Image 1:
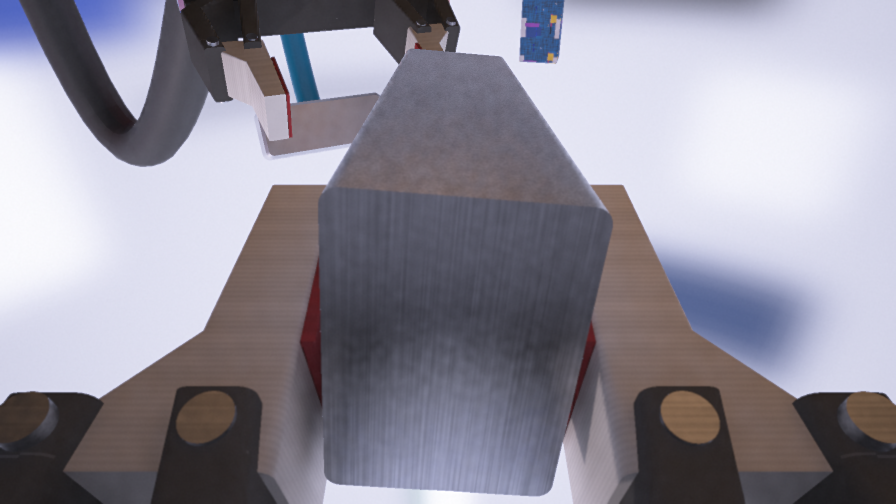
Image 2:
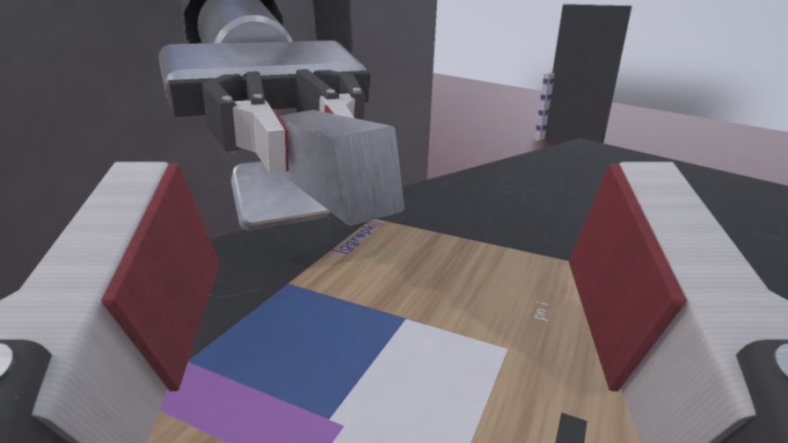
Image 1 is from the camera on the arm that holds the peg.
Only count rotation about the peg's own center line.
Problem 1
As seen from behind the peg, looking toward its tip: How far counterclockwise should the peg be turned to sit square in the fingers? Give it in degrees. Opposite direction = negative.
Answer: 5

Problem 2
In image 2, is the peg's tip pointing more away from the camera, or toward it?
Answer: toward

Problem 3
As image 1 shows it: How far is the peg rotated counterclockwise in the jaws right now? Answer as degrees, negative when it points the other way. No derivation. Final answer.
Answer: -5

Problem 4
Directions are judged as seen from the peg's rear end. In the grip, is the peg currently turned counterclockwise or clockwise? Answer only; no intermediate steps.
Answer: clockwise
